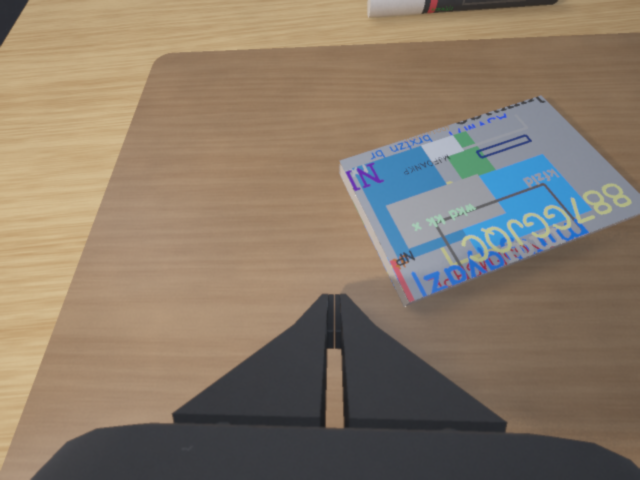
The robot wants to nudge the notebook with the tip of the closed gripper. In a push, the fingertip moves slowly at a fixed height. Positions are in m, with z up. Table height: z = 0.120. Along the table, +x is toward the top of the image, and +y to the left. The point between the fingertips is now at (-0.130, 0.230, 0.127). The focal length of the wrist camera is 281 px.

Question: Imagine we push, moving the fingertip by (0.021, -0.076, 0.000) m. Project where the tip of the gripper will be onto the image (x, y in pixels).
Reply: (495, 255)

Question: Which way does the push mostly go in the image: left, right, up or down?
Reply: right

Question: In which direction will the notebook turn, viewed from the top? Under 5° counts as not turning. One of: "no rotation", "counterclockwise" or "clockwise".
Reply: counterclockwise
